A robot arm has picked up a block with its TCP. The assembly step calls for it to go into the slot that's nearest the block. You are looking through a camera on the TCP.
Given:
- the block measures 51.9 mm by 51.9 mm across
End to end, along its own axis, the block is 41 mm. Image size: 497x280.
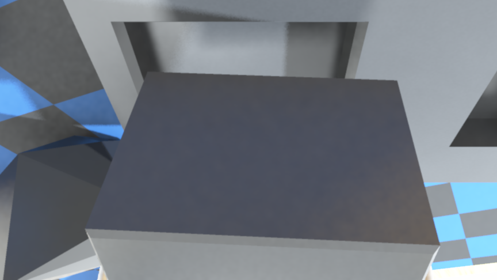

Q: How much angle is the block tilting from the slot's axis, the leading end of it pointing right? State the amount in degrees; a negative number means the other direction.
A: 3

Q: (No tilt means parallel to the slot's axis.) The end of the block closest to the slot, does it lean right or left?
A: It leans right.

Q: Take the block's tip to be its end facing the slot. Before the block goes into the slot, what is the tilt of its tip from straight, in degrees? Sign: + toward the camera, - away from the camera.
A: -13°

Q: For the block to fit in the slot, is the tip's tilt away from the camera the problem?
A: Yes

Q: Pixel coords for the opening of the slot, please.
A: (244, 98)

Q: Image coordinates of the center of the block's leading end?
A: (269, 158)

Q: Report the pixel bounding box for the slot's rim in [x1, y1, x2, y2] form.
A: [122, 28, 358, 148]

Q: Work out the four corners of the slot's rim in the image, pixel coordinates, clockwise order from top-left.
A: (122, 28), (358, 28), (331, 148), (164, 148)

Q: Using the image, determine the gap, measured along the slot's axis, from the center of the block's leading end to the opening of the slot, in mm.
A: 18.4

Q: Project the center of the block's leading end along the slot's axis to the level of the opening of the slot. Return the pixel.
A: (269, 98)

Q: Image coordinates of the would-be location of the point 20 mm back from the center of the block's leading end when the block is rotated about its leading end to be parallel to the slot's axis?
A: (270, 237)
